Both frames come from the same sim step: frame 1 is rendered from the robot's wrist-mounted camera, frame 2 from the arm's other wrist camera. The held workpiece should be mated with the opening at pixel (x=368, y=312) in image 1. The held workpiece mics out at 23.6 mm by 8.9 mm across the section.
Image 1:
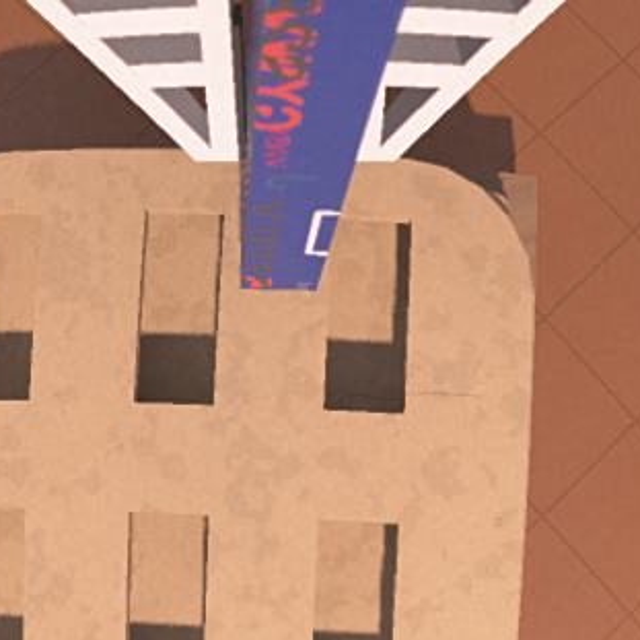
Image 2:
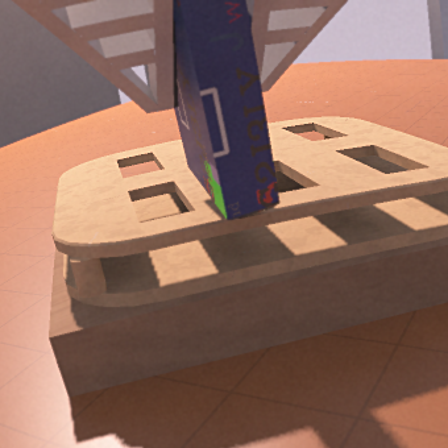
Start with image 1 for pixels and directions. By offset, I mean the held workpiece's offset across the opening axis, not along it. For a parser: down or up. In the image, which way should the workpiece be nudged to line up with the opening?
down

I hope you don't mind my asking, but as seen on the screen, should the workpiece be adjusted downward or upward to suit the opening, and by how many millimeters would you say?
Downward, 13.1 mm

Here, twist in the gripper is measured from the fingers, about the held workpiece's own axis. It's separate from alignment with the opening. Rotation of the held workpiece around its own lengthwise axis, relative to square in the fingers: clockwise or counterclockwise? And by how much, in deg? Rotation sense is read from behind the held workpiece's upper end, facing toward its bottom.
0°

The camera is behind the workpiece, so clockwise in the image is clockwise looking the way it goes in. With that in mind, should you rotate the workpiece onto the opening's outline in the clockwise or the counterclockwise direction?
Rotate it in the clockwise direction.

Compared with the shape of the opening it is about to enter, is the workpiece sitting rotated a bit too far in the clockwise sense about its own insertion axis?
No

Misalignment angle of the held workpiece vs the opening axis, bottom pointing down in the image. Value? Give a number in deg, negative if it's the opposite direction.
10

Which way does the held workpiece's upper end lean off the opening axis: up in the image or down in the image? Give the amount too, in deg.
up, 10°
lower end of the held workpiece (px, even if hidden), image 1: (277, 203)
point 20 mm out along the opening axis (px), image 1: (383, 279)
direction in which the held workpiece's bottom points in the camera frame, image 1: [-0.10, 0.09, 0.99]
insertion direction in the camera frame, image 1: [-0.01, -0.09, 1.00]
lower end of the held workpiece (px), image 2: (230, 187)
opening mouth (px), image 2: (158, 199)
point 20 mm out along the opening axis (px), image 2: (138, 97)
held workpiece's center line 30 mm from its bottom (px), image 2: (195, 19)
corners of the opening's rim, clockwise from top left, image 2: (127, 191), (173, 180), (195, 210), (139, 223)
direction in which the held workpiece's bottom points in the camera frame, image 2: [0.19, 0.72, 0.66]
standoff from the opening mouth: 2.8 mm
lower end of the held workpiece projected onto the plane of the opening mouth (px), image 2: (233, 202)
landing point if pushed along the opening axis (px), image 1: (277, 209)

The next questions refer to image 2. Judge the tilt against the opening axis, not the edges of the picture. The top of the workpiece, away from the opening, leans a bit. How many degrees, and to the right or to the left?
3° to the left

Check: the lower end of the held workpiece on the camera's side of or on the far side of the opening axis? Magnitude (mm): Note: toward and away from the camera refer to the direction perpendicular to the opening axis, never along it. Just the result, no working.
camera's side, 10.8 mm

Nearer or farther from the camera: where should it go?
farther
